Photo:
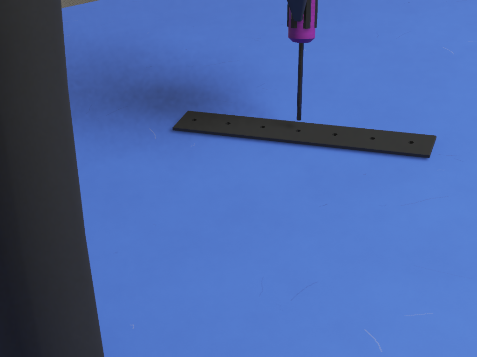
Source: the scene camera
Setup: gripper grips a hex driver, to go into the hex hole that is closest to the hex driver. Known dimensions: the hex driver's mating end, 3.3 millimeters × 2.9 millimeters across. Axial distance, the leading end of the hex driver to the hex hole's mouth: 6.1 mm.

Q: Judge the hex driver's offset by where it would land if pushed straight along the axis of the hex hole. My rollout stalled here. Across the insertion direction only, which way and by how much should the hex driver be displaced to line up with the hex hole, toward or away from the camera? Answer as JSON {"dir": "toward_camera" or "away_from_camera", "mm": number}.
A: {"dir": "toward_camera", "mm": 4}
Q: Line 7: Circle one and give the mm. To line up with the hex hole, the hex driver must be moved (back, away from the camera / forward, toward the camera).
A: Forward, toward the camera, 4 mm
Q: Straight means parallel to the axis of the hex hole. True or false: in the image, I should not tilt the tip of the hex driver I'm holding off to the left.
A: True
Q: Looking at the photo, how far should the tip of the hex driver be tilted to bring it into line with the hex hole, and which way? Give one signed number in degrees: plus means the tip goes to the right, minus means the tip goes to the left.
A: 3°
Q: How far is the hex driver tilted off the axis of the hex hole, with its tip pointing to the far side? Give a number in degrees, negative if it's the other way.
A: -14
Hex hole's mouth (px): [298, 130]
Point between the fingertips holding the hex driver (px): [304, 13]
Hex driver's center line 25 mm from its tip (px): [299, 84]
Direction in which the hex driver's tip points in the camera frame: [-0.01, 0.96, 0.27]
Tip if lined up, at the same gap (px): [297, 122]
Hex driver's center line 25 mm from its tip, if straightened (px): [297, 87]
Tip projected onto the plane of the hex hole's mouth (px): [299, 127]
